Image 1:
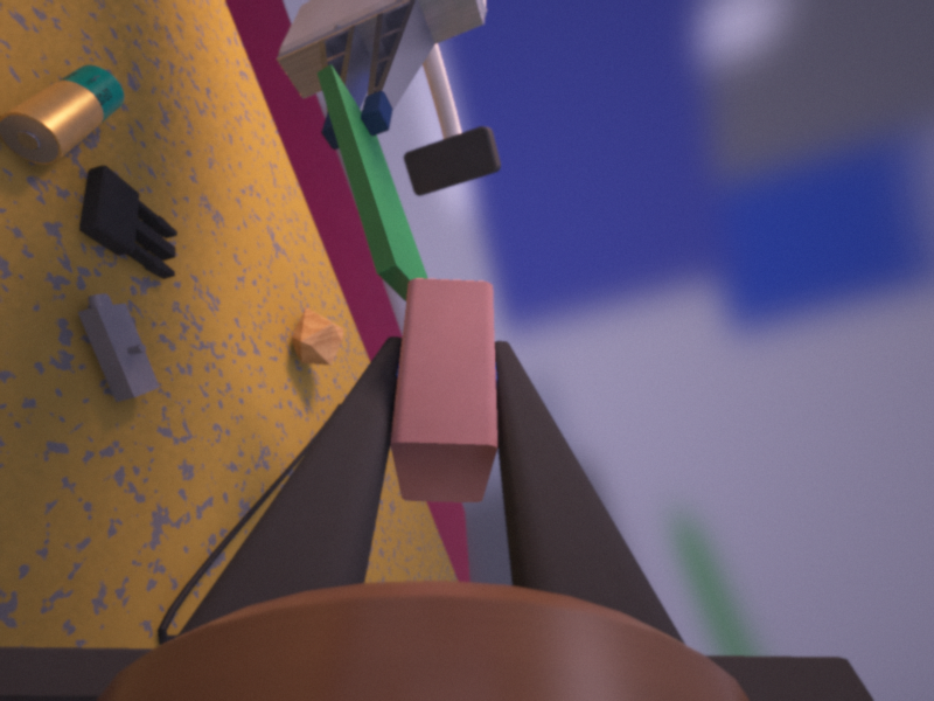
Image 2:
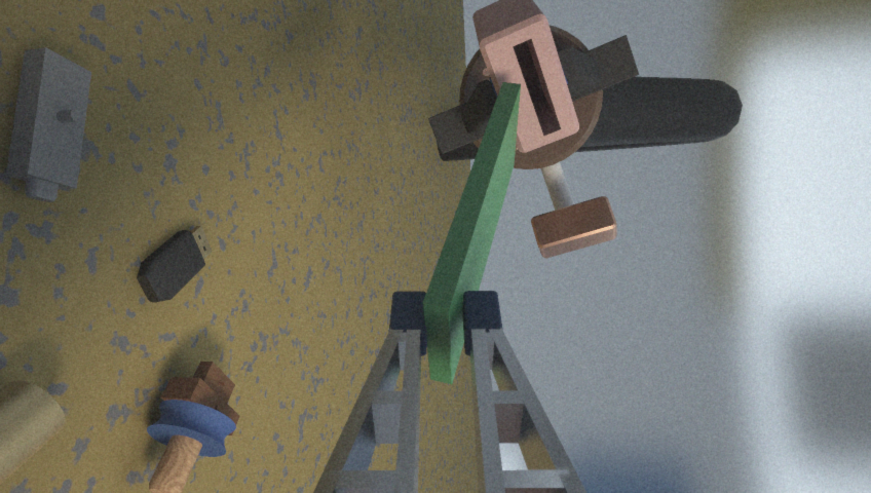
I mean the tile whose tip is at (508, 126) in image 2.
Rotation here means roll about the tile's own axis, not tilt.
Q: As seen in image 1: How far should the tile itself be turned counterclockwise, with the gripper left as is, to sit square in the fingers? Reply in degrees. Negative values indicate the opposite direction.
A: +2

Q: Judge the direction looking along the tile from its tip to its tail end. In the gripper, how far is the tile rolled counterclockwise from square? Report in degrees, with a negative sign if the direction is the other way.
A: -2

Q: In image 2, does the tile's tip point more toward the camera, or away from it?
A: Away

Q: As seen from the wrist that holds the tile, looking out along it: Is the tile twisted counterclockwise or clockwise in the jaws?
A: Counterclockwise

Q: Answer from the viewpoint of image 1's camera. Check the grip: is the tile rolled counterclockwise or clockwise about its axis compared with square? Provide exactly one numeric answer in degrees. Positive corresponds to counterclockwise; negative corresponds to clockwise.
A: -2
